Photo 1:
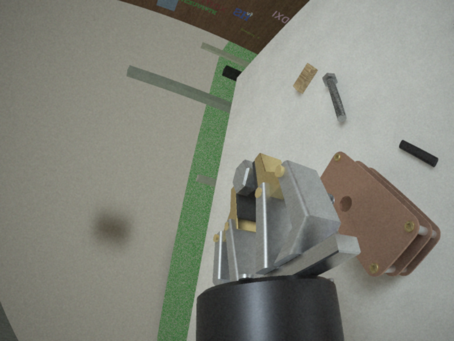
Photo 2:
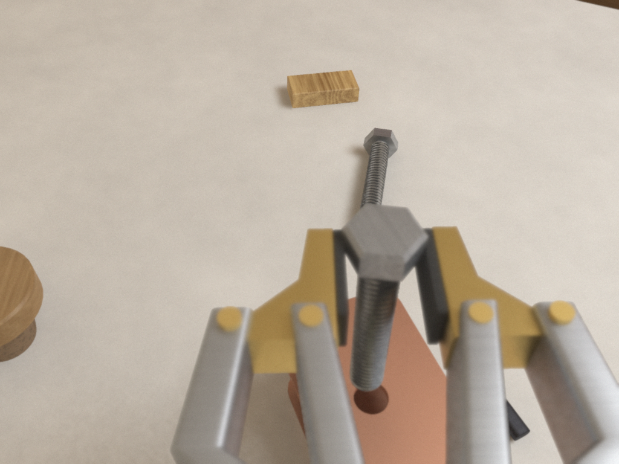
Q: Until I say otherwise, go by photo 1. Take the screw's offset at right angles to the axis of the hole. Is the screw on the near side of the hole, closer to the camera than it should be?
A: No

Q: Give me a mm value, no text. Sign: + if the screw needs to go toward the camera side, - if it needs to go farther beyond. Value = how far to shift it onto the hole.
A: 2.0

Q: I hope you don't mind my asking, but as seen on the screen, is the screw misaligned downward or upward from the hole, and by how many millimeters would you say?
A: Downward, 1.9 mm
